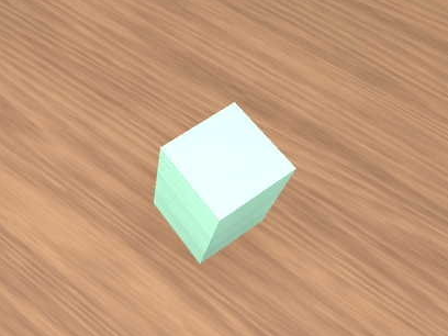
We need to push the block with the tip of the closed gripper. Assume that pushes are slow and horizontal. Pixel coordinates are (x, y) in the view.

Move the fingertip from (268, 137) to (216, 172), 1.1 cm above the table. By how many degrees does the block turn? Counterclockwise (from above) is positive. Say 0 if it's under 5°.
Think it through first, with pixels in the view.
In the view, it goes mostly left.
The center of mass is at (216, 187). Projected to the push's height, it's at (210, 204).
The push's line passes above the center of mass.
Pushing left, above the center of mass, turns it counterclockwise.
Answer: 49
